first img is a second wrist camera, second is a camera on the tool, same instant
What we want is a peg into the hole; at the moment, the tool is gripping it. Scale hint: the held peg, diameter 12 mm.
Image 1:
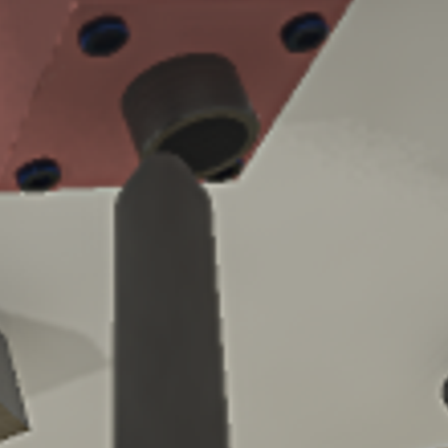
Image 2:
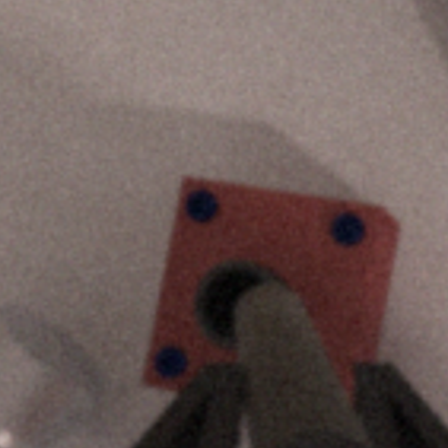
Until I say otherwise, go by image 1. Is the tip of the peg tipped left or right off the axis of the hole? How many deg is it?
Right, 12°
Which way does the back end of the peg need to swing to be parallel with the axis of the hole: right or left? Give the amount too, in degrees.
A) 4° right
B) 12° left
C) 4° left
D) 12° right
D
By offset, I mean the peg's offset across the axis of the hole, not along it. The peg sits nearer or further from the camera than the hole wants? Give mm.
Nearer, 4 mm.
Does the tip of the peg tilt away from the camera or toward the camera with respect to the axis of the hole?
Away
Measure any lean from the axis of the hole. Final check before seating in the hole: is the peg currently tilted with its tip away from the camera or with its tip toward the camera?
It is tilted with its tip 22° away from the camera.
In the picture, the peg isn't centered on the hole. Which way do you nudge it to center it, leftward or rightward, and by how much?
Rightward, 6 mm
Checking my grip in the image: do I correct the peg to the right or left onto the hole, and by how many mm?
Right, 6 mm
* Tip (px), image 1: [162, 170]
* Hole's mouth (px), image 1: [201, 146]
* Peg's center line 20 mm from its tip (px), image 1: [165, 281]
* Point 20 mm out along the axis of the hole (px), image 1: [254, 279]
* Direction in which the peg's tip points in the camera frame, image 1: [0.10, -0.54, 0.83]
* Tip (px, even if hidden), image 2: [267, 311]
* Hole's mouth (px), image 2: [236, 304]
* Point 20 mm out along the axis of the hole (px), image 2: [198, 294]
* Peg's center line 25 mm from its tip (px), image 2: [277, 345]
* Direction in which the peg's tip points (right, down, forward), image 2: [-0.09, -0.16, 0.98]
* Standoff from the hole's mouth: 4 mm
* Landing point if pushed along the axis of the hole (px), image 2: [273, 312]
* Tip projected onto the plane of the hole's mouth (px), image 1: [153, 148]
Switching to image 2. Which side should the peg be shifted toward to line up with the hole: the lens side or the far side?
the far side
